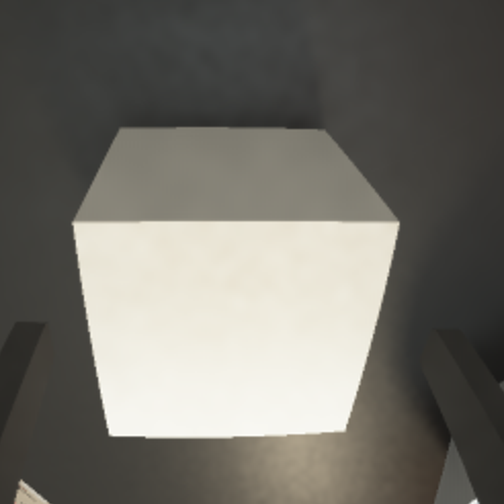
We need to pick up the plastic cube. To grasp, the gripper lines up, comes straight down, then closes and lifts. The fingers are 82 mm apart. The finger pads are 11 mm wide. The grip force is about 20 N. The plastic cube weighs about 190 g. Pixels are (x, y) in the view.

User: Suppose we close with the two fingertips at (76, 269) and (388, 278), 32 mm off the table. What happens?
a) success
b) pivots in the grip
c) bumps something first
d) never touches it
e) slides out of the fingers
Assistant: a
